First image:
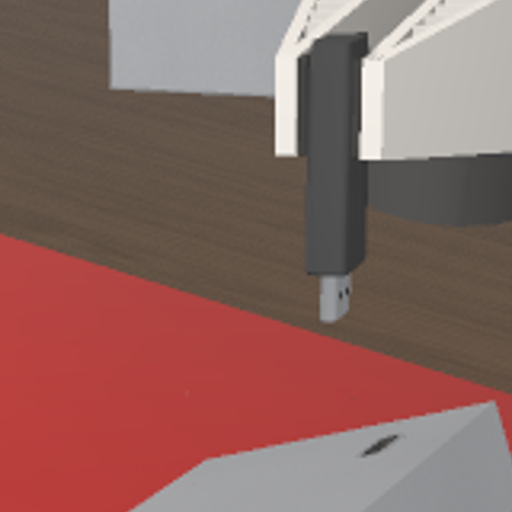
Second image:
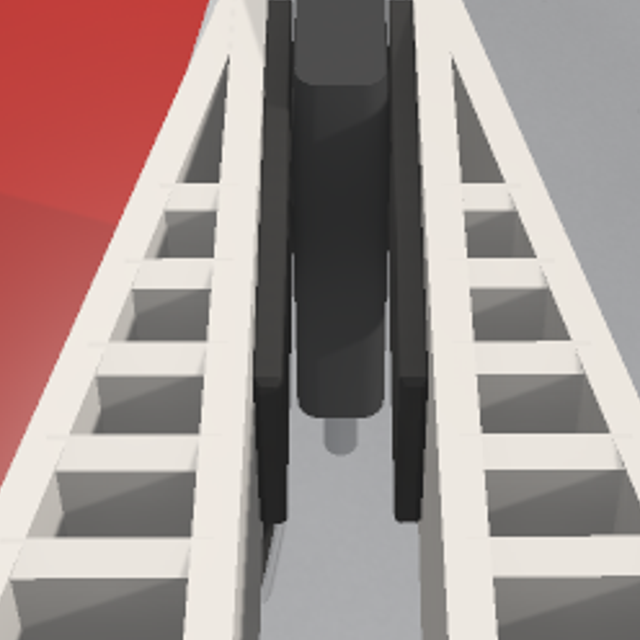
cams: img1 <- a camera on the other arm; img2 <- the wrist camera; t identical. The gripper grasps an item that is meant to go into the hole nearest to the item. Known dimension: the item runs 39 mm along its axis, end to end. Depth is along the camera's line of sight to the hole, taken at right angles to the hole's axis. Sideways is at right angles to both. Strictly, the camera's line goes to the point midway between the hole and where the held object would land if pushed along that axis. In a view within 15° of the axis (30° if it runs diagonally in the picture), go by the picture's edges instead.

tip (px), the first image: (334, 315)
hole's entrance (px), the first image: (380, 445)
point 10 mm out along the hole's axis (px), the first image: (360, 380)
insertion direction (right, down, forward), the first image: [0.31, 0.92, 0.26]
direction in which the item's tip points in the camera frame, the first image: [0.00, 0.92, 0.39]
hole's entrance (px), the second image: (250, 548)
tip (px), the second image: (340, 412)
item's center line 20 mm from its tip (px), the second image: (340, 231)
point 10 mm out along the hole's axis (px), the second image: (288, 482)
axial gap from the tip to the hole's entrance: 20 mm
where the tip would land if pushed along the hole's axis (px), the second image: (260, 551)
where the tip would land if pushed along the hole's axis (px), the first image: (375, 446)
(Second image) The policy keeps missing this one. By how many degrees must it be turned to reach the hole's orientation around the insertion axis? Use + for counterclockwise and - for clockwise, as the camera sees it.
-9°
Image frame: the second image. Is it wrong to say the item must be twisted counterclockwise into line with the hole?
Yes
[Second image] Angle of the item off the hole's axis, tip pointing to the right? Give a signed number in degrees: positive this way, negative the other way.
18
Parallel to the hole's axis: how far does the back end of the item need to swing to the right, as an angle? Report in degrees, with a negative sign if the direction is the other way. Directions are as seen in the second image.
18
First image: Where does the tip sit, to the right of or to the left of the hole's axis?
left
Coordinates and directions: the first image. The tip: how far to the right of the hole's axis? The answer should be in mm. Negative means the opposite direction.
-1
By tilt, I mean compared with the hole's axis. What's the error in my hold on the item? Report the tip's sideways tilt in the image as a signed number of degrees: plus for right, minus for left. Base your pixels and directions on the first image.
-18°
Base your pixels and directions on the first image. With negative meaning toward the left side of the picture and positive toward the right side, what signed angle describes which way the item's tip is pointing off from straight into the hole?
-18°
